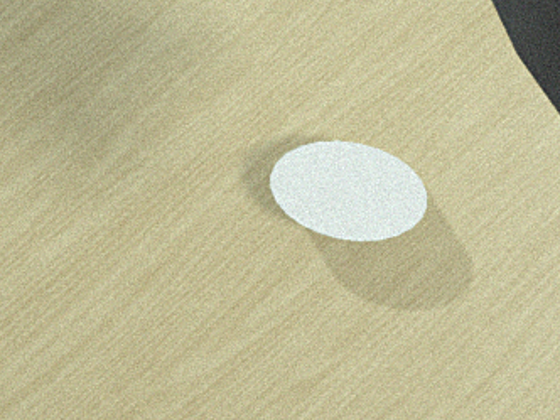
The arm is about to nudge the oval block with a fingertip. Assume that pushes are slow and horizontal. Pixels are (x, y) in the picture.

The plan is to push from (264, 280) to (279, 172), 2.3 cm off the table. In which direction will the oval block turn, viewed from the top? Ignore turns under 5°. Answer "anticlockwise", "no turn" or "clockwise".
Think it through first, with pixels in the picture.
In the picture, it goes mostly up.
The center of mass is at (351, 190).
The push's line passes left of the center of mass.
Pushing up, left of the center of mass, turns it clockwise.
Answer: clockwise
